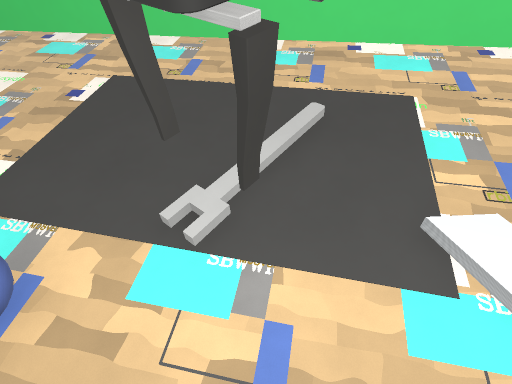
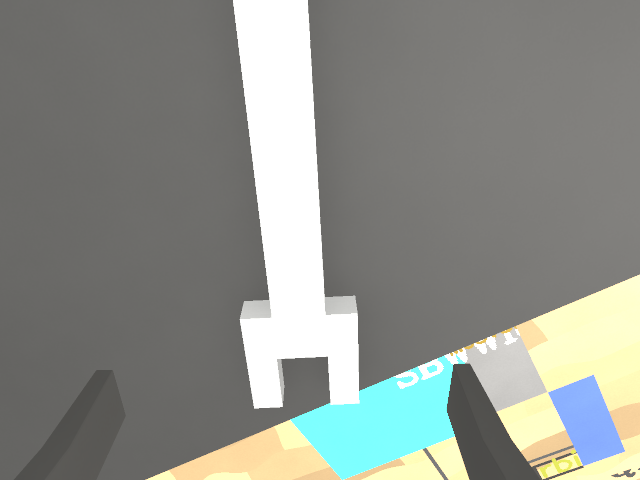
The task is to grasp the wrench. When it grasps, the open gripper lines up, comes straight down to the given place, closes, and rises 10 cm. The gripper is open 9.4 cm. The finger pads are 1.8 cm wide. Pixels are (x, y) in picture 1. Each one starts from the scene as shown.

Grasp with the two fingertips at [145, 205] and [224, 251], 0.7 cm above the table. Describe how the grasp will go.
It swings in the fingers, since they grip too far from its center of mass.

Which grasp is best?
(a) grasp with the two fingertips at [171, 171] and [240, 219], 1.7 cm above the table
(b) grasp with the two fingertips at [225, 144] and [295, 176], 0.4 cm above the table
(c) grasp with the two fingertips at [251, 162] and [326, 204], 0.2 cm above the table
(b)

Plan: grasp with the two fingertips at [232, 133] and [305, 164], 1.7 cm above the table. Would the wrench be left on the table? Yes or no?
Yes

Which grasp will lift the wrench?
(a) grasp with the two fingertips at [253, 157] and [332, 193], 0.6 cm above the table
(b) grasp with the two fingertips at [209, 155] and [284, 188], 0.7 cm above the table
(b)

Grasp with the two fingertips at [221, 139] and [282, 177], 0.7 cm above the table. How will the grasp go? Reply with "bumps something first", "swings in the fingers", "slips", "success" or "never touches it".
success

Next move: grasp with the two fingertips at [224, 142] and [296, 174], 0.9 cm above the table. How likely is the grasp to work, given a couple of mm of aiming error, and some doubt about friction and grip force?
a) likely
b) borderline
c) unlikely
b

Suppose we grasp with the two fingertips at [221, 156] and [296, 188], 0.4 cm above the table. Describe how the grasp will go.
It's held firmly, and lifts cleanly.
